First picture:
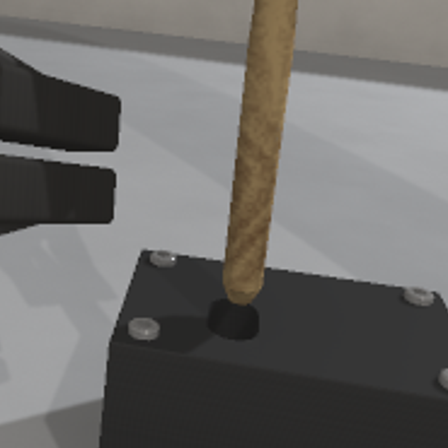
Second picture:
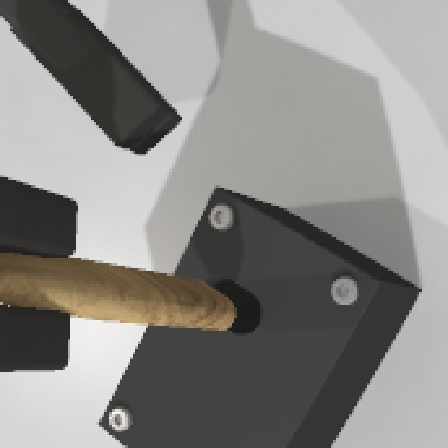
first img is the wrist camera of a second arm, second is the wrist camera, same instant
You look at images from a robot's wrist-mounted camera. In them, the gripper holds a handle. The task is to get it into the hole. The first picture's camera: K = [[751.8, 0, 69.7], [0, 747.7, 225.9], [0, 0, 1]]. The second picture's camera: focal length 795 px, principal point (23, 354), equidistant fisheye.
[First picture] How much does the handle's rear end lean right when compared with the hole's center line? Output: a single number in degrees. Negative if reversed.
-2

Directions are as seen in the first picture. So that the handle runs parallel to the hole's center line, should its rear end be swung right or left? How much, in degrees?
2 degrees right

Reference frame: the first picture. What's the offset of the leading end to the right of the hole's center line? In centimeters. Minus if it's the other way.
0.06

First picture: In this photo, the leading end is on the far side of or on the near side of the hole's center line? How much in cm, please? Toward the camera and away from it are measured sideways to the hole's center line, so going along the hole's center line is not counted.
0.02 cm to the near side

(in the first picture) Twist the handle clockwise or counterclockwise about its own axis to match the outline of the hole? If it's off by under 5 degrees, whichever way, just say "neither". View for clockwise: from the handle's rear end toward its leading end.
neither

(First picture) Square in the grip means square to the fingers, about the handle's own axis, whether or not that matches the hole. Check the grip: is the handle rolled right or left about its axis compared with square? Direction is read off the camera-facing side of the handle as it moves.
left
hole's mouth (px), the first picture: (233, 318)
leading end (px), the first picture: (240, 294)
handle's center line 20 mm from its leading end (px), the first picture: (252, 195)
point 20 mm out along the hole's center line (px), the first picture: (248, 223)
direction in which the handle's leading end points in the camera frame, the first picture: [-0.02, 0.92, 0.38]
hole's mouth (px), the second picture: (229, 304)
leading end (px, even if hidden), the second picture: (216, 306)
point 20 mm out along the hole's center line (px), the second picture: (185, 302)
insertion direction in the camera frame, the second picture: [0.66, -0.03, 0.75]
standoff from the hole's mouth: 0.56 cm
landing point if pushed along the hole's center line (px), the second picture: (227, 306)
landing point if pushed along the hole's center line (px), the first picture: (235, 319)

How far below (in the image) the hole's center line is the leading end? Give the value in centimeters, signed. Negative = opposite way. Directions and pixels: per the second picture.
0.04
